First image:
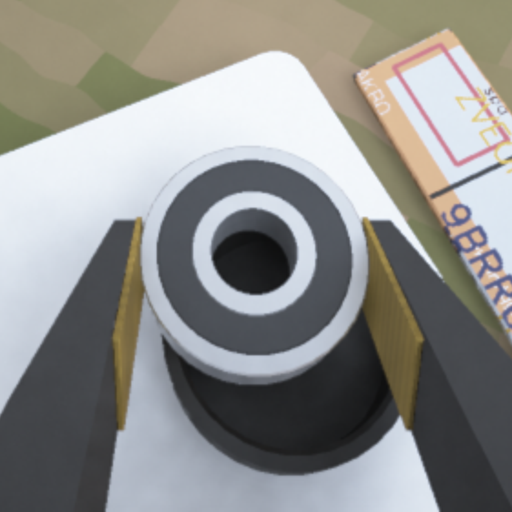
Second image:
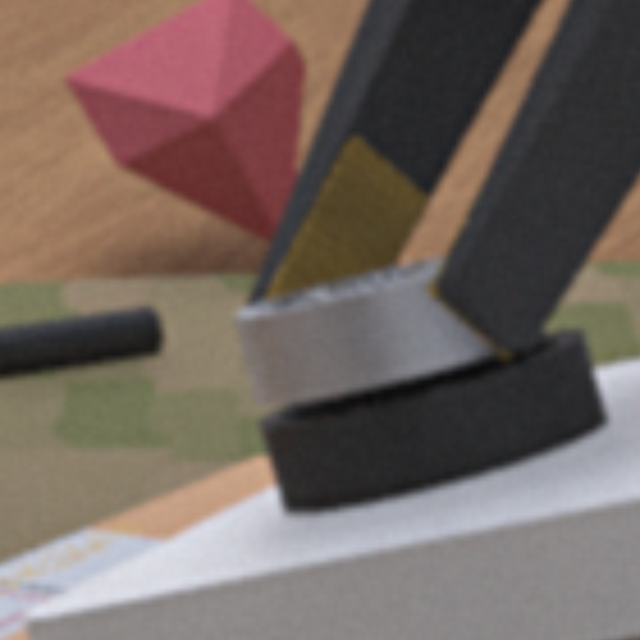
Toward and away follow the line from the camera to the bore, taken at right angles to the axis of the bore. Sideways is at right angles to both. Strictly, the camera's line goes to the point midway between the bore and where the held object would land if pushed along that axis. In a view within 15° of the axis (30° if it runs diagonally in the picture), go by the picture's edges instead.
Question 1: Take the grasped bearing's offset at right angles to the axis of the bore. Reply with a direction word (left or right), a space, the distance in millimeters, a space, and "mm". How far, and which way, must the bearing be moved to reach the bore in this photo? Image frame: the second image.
right 2.8 mm
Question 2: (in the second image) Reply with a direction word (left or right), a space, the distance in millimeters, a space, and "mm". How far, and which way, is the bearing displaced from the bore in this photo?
left 2.8 mm
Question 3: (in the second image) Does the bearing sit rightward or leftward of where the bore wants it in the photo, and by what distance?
Leftward, 2.8 mm
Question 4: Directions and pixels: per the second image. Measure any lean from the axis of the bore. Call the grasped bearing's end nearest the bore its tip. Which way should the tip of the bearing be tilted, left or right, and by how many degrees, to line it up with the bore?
Right, 2 degrees
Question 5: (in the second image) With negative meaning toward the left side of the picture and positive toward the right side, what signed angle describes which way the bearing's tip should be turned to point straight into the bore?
+2°
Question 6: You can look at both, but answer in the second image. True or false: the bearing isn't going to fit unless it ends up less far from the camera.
False
